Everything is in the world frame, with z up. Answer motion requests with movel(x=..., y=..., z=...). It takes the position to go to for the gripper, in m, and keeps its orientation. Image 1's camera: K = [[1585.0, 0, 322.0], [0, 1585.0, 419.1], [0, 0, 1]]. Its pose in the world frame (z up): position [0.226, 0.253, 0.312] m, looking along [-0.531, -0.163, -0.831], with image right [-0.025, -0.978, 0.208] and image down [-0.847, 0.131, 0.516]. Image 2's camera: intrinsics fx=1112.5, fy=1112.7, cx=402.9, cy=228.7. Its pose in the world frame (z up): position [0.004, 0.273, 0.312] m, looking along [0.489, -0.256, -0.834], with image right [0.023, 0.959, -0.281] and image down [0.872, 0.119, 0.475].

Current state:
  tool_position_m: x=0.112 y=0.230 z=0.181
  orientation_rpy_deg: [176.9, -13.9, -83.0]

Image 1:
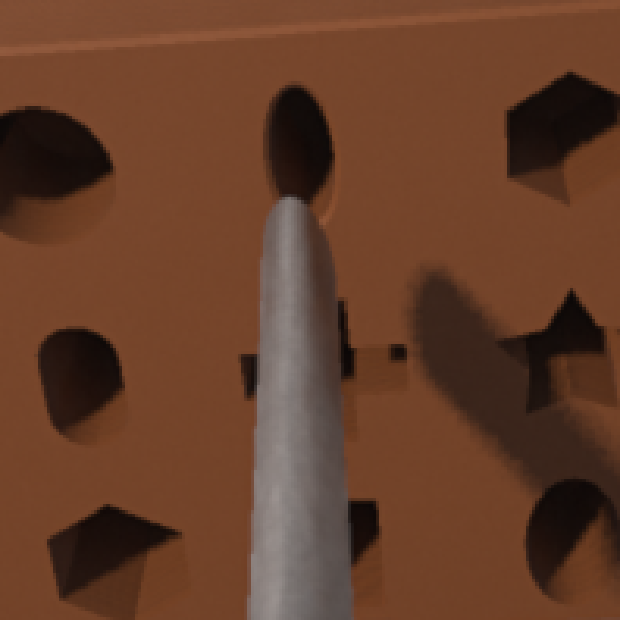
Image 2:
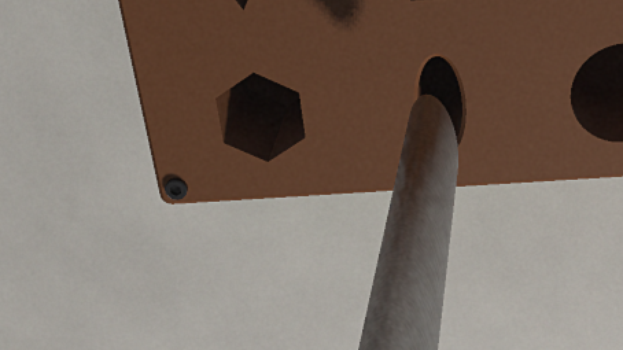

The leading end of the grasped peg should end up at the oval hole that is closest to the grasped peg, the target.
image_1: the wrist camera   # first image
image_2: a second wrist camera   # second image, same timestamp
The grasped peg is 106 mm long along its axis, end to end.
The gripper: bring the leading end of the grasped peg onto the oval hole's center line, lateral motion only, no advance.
movel(x=0.116, y=0.231, z=0.181)
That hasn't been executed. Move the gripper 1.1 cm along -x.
movel(x=0.101, y=0.230, z=0.181)
